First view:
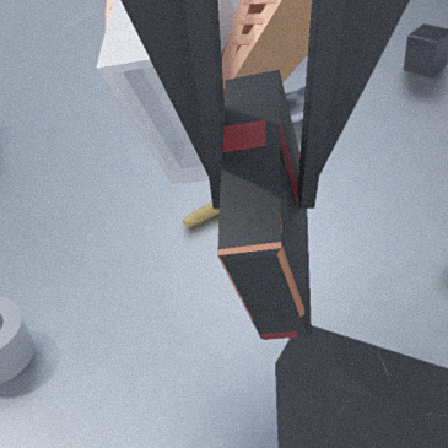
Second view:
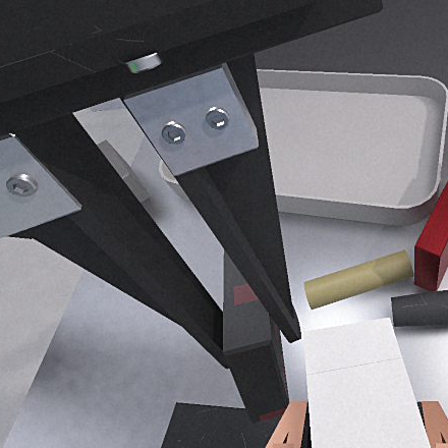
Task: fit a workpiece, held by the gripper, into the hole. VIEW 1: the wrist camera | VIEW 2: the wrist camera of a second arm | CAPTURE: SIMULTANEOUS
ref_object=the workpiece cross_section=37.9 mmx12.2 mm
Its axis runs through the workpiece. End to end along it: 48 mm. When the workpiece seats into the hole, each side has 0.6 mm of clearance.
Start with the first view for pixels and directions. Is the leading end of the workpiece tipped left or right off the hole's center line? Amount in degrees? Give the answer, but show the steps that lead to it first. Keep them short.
Leading end at x=269, y=130
30 mm back along its center line: x=269, y=231
If it were straight, that would be at x=259, y=236
The difference has a component of 8.7 px right
At about 4.44 px/mm, that's 8.7 / 4.44 = 2.0 mm
Its back end leans asin(2.0 / 30) = 4° that way, so its leading end points left
So: left, 4 degrees
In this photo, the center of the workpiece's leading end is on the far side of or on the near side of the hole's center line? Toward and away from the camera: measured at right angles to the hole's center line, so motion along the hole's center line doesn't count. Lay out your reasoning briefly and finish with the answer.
The first view: leading end at x=269, y=130, hole at x=176, y=128
The second view: leading end at x=260, y=387, hole at x=349, y=380
Let g be the gap along the axis, d the offset away from the first view's camera, and s the offset to the right in the first view
s ≈ 23.3 mm
In the first view it looks -3.7 mm out along the axis: 0.79 g + 0.61 d - 0.05 s = -3.7
In the second view it looks 3.4 mm out along the axis: 0.85 g - 0.5 d - 0.16 s = 3.4
Solving: g = 3.4 mm, d = -8.5 mm
So: near side
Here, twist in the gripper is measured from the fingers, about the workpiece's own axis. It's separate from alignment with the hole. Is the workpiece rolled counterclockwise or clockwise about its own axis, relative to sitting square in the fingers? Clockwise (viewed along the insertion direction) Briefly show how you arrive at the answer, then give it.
Across its leading end, its midline runs from x=248, y=133 to x=290, y=126
Square in the fingers, that would run from x=248, y=130 to x=290, y=130
So it's rolled about 12° counterclockwise
So: counterclockwise
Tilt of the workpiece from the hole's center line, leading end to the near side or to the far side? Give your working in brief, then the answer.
Leading end at x=269, y=130
30 mm back along its center line: x=269, y=231
If it were straight, that would be at x=259, y=236
The difference has a component of 5.6 px to the near side
At about 2.26 px/mm, that's 5.6 / 2.26 = 2.5 mm
Its back end leans asin(2.5 / 30) = 5° that way, so its leading end points to the far side
So: far side
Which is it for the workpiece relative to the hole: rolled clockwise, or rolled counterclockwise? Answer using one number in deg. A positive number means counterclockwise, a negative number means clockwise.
-2
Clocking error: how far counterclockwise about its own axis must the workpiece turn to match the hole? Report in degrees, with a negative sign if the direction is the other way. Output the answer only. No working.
2
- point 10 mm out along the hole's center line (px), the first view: x=171, y=159
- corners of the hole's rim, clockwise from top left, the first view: x=120, y=78, x=173, y=70, x=223, y=169, x=179, y=174
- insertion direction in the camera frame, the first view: [0.11, -0.90, 0.41]
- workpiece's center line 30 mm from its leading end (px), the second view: x=254, y=304
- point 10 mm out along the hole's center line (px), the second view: x=343, y=349
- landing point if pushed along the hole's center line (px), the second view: x=260, y=399
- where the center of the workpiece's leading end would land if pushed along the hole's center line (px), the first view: x=270, y=119
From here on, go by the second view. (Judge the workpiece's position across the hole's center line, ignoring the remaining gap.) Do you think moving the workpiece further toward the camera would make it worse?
No
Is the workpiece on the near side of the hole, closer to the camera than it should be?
No
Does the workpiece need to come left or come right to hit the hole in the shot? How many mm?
Right, 24.7 mm
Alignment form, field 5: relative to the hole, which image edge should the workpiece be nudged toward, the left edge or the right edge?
Right edge
